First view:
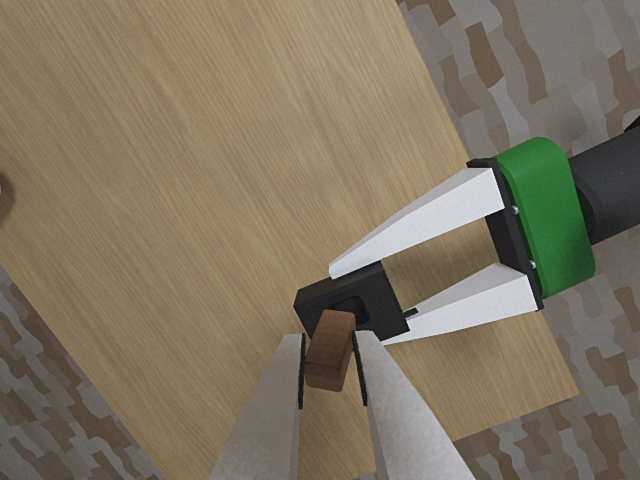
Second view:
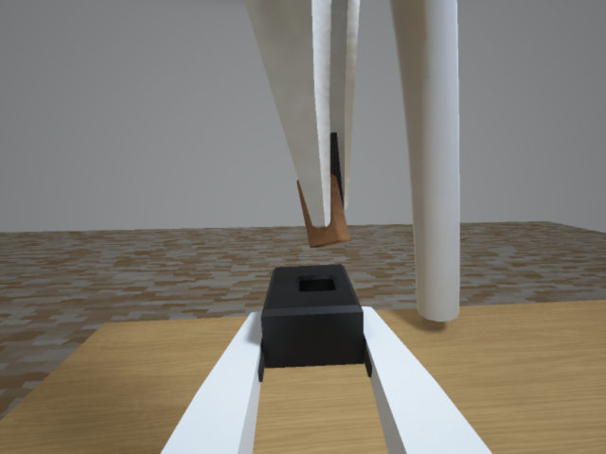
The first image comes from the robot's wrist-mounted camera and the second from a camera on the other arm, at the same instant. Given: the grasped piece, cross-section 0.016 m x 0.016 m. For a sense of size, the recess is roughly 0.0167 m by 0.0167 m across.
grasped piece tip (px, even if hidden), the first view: [339, 322]
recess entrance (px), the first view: [349, 315]
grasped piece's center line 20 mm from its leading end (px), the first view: [329, 354]
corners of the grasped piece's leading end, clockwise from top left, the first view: [323, 309], [354, 312], [355, 335], [326, 331]
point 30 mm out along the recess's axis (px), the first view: [351, 347]
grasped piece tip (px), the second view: [330, 244]
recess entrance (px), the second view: [316, 282]
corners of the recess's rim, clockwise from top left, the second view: [298, 277], [332, 275], [336, 288], [298, 290]
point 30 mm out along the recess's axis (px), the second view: [314, 219]
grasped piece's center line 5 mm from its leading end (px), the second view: [328, 233]
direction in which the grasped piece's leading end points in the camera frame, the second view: [0.20, 0.97, -0.12]
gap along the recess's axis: 17.3 mm
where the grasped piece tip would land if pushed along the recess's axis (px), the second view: [331, 279]
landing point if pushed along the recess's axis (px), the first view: [339, 306]

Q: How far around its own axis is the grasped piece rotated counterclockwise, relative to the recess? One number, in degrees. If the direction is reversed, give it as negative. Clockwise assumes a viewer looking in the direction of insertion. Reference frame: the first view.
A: -21.2

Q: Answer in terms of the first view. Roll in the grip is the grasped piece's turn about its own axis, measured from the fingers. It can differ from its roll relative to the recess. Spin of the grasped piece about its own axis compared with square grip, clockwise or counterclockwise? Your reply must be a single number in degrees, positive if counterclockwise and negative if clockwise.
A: 3.9

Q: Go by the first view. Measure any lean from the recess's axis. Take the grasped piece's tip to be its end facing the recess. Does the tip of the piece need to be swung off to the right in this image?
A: No.

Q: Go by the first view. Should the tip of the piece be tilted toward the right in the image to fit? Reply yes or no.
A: no

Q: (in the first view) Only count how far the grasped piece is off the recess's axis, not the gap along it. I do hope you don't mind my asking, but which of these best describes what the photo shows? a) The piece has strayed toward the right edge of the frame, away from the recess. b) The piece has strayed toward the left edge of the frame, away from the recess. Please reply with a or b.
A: b

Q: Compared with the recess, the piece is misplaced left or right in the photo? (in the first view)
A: Left

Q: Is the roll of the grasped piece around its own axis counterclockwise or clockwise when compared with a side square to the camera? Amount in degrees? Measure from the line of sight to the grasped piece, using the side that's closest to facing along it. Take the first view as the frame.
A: 17.3 deg counterclockwise

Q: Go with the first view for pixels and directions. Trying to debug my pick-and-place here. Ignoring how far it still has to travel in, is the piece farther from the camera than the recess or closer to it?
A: Closer

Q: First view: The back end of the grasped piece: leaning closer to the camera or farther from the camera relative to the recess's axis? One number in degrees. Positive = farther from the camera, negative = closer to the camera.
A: 15.4

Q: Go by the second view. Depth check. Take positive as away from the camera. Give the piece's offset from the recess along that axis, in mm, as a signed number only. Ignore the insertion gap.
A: +3.2

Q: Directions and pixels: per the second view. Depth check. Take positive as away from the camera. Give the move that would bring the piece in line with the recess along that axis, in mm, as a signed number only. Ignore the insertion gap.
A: -3.2
